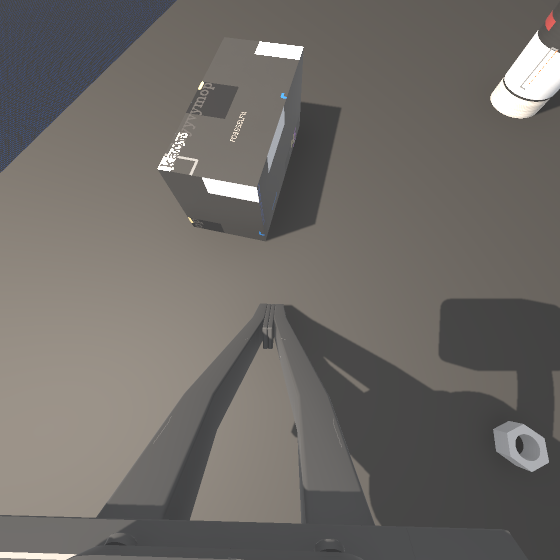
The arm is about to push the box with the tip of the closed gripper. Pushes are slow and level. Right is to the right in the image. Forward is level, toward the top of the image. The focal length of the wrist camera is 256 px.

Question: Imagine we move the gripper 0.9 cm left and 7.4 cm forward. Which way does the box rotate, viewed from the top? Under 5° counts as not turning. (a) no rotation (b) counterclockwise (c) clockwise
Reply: a
